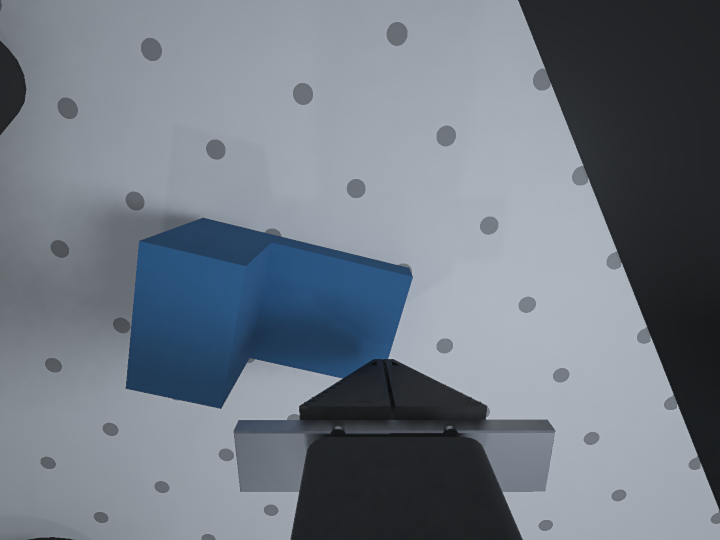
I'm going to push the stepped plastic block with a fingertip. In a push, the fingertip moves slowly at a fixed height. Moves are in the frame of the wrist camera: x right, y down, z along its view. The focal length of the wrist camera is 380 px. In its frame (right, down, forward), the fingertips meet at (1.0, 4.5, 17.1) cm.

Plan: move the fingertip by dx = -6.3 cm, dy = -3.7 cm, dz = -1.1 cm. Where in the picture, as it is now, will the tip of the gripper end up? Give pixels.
(234, 287)

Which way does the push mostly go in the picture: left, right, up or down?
left

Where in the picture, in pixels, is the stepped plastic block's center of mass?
(254, 306)

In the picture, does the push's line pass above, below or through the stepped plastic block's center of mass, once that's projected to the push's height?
Above it

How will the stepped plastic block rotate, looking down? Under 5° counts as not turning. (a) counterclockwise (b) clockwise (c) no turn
a

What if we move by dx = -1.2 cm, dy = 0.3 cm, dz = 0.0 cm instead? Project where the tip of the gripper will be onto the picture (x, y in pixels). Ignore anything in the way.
(355, 375)
